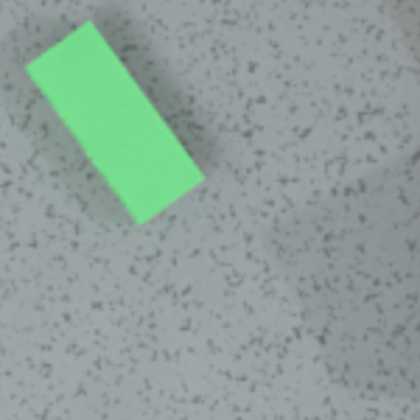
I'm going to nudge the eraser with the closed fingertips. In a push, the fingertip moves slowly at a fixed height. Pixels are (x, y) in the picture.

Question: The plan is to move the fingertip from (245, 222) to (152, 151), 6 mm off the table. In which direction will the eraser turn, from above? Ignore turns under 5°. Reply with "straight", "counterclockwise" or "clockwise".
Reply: straight
